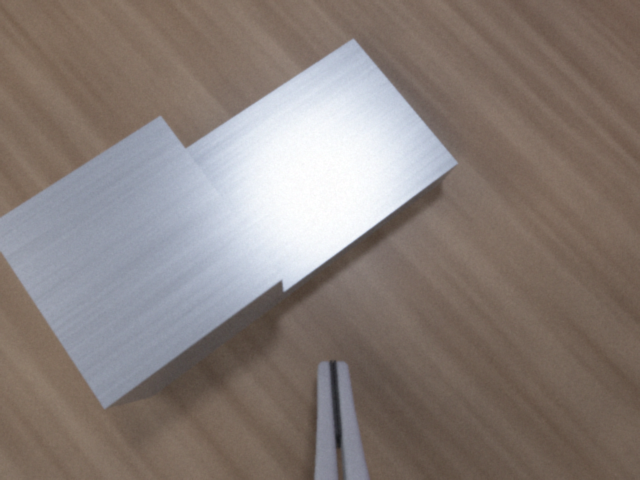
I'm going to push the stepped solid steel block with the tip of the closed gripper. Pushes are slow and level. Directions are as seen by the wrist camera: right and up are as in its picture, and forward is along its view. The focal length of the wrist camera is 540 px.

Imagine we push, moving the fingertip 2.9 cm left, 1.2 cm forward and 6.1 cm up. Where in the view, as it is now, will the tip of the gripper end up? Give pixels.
(222, 129)

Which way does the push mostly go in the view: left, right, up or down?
up

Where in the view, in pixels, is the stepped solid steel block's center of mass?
(218, 229)

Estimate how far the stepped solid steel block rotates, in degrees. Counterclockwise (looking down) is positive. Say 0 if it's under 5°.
47
